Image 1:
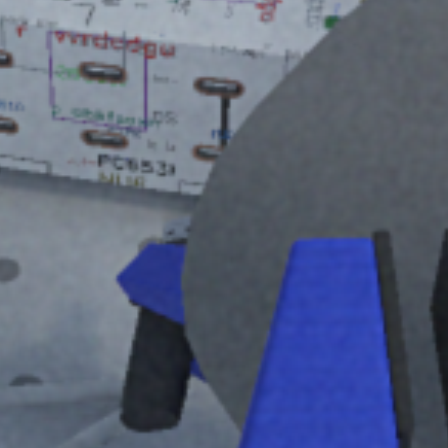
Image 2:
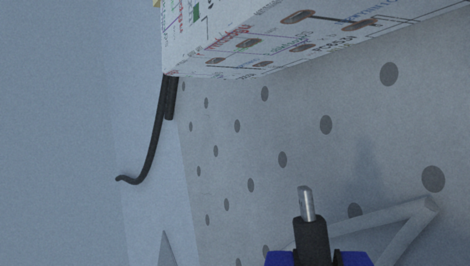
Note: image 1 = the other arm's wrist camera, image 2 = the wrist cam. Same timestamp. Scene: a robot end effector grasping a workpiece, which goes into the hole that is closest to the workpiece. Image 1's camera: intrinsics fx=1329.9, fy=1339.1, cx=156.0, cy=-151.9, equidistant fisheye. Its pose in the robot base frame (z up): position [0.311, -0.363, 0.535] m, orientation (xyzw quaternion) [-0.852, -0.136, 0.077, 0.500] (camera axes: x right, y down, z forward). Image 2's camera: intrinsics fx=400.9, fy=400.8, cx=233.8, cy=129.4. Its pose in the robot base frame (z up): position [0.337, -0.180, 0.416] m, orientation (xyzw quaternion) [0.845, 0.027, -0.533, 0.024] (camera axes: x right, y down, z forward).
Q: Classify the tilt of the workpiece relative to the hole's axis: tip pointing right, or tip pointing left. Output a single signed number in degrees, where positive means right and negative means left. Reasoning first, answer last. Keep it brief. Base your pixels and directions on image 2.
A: Tip at (303, 187)
10 mm back along its center line: (310, 232)
If it were straight, that would be at (305, 232)
The difference has a component of 4.6 px right
At about 4.57 px/mm, that's 4.6 / 4.57 = 1.0 mm
Its back end leans asin(1.0 / 10) = 6° that way, so its tip points left
So: -6
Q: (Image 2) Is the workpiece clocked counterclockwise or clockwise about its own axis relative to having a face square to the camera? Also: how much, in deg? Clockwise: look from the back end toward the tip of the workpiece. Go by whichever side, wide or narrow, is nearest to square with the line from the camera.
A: Clockwise, 7 deg
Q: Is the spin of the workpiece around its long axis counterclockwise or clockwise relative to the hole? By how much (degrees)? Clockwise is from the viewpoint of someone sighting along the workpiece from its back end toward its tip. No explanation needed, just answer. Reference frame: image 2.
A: Counterclockwise, 27 deg
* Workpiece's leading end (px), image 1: (185, 220)
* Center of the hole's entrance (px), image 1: (219, 87)
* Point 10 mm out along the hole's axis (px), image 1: (211, 119)
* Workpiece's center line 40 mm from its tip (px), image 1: (151, 408)
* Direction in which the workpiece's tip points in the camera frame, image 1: [0.15, -0.56, 0.81]
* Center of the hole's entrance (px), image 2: (297, 17)
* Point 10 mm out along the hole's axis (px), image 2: (298, 60)
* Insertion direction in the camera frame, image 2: [-0.03, -1.00, 0.04]
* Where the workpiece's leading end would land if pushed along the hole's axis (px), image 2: (297, 17)
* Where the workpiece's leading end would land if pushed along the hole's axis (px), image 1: (219, 87)
